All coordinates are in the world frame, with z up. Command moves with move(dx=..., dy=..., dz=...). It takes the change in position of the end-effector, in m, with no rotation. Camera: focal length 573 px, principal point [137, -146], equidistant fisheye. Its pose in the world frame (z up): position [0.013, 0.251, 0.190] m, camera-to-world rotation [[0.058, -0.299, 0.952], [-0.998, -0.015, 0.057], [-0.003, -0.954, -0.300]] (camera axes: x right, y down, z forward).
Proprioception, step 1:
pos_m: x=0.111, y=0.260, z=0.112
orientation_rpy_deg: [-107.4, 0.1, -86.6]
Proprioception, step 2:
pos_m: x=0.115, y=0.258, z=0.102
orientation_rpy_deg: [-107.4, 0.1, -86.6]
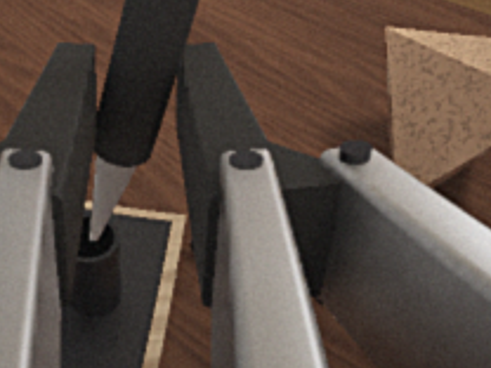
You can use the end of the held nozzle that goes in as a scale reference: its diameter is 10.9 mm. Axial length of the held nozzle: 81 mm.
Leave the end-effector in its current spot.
move(dx=0.000, dy=0.000, dz=0.000)
